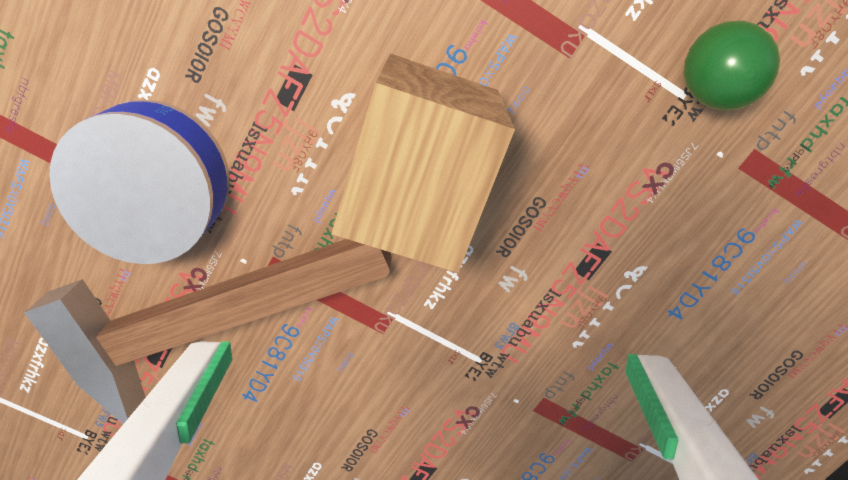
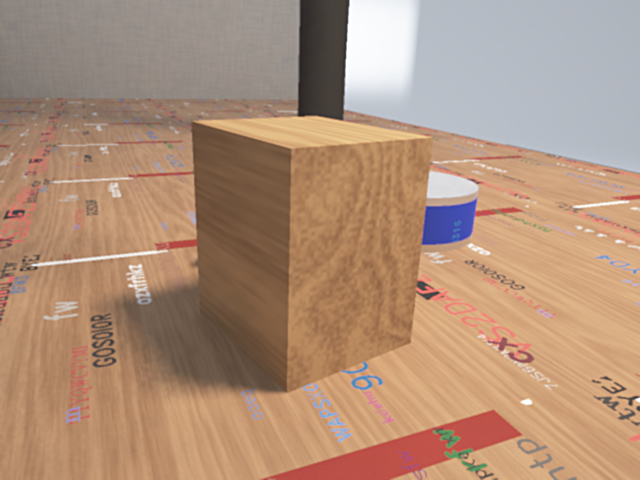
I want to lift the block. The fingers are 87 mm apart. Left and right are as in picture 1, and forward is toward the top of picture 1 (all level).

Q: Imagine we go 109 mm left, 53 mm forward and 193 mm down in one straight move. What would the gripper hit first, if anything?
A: Nothing
